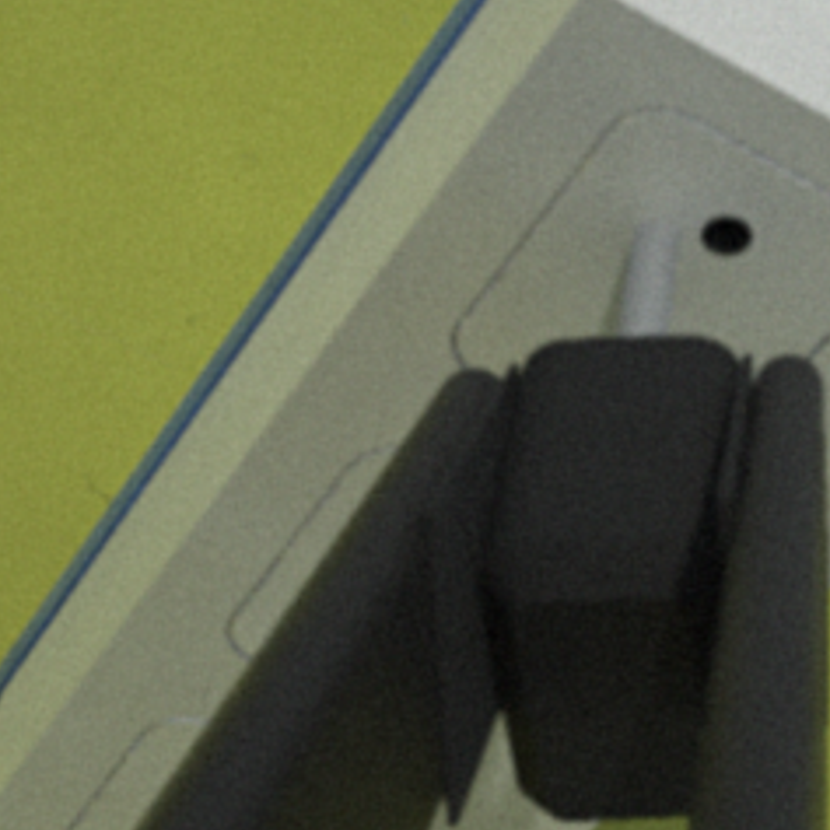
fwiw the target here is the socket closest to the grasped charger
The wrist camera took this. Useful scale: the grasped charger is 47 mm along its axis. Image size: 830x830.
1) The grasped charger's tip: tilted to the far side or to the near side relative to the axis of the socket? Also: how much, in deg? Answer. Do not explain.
1° to the far side

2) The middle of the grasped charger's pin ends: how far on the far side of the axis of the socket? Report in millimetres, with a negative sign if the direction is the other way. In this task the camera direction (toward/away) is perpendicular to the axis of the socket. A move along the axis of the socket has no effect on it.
1.3

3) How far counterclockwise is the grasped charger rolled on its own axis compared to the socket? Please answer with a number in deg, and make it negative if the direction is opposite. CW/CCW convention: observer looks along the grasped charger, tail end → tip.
37

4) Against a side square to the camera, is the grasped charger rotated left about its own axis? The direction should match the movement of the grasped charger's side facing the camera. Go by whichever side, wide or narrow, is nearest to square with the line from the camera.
yes
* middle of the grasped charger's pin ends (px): (665, 312)
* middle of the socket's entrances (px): (672, 299)
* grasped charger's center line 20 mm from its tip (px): (646, 459)
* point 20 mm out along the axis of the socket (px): (658, 448)
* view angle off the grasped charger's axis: 40°

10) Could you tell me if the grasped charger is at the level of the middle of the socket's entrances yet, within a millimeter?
yes
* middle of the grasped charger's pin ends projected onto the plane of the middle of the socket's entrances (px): (665, 309)
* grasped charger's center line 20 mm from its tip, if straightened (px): (650, 461)
